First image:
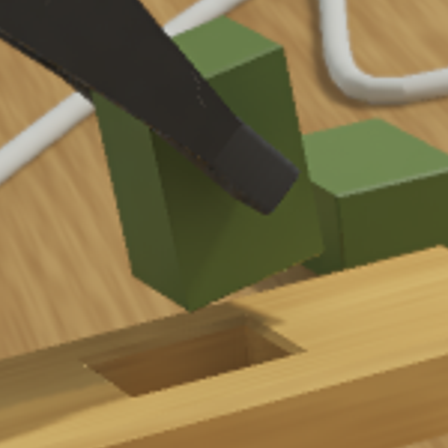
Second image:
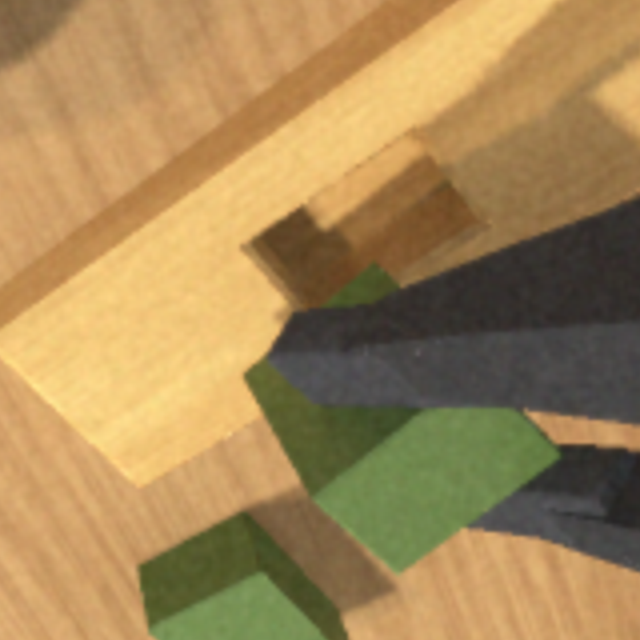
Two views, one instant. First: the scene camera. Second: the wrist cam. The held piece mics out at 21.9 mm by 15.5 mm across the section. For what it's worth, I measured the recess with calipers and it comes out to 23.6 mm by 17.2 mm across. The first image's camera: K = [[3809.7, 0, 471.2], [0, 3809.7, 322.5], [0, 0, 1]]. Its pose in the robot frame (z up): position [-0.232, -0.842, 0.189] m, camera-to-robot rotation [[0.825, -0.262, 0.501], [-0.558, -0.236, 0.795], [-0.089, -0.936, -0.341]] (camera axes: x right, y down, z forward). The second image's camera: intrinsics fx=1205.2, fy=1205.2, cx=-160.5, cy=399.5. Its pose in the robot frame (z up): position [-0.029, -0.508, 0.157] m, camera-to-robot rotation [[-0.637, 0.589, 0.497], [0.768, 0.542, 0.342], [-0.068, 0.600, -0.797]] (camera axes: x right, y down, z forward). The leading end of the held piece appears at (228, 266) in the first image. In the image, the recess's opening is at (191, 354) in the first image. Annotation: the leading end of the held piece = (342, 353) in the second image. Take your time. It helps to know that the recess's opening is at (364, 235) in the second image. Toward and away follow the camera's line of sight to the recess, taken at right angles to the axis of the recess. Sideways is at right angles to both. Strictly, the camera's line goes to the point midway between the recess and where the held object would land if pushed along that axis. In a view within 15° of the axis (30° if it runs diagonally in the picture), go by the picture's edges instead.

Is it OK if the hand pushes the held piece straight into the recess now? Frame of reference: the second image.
No. Tilt the held piece's tail end 6.4° left and 7.1° farther from the camera, pivoting on its leading end. Turn it 5.4° clockwise, as seen from its tail end. Shift the held piece 8.9 mm right and 10.2 mm closer to the camera. Then push it straight in.
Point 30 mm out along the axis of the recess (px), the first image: (165, 143)
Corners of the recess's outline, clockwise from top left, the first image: (86, 358), (243, 317), (297, 351), (136, 393)
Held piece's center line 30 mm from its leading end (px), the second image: (430, 469)
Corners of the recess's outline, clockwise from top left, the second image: (249, 246), (414, 134), (482, 225), (319, 326)
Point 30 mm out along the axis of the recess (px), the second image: (439, 368)
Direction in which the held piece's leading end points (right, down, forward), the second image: [0.05, -0.46, 0.89]
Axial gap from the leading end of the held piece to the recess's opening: 7.8 mm
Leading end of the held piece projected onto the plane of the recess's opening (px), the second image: (327, 321)
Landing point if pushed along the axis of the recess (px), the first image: (235, 320)
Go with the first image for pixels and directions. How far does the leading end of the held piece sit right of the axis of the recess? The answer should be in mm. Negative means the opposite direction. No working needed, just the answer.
6.5
